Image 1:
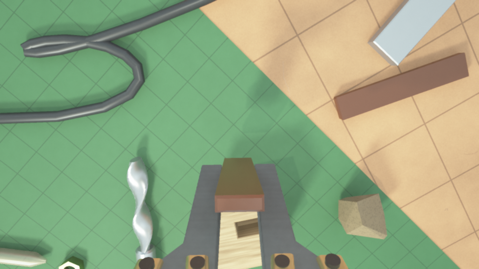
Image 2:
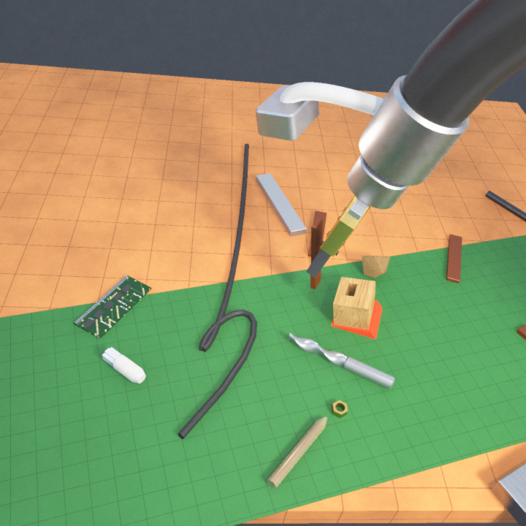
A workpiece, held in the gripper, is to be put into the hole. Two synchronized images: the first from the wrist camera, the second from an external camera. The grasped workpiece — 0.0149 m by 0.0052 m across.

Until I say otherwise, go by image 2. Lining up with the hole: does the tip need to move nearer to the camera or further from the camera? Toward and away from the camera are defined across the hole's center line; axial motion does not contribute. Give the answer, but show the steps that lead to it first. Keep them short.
Image 2: tip at (315,284), hole at (351,289)
Image 1: tip at (237,162), hole at (252,227)
Let g be the gap along the axis, d the offset away from image 2's camera, and s the offset to the right in image 2
s ≈ -36.5 mm
In image 2 it looks 4.5 mm out along the axis: 0.72 g + 0.69 d + 0.03 s = 4.5
In image 1 it looks -2.2 mm across the axis (right is positive): 0.96 d + 0.26 s = -2.2
Solving: g = 0.5 mm, d = 7.6 mm
Answer: Nearer
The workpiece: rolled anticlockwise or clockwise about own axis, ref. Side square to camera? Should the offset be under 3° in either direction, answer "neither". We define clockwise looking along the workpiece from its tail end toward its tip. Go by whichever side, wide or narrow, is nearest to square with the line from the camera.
Clockwise
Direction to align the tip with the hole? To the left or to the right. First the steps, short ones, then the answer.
Tip at (315,284), hole at (351,289)
Gap along the axis ≈ 0.3 mm
Pushed straight in, it lands at (315,285)
Its miss has a component of 35.4 px to the left
Scale that way ≈ 0.97 px/mm
Offset = 35.4 / 0.97 = 36.5 mm
Answer: Right
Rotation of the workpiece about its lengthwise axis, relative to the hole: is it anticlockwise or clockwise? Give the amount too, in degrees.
Clockwise, 11°
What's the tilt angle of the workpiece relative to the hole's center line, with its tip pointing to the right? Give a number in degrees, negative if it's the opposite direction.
-3
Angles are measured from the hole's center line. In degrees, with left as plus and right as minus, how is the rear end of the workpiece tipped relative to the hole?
-3°
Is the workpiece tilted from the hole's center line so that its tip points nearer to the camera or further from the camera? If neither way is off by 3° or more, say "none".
none
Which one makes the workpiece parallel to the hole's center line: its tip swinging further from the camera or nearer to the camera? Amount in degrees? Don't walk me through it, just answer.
Nearer, 1°
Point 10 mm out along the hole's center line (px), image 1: (253,232)
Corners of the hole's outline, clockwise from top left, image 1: (234,222), (267,215), (270,231), (238,238)
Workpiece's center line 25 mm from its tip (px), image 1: (238,170)
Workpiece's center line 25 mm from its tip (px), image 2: (316,267)
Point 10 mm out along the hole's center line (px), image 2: (351,282)
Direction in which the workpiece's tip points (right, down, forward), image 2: [0.04, 0.74, 0.68]
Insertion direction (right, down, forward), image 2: [0.10, 0.75, 0.65]
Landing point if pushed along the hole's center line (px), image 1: (237,162)
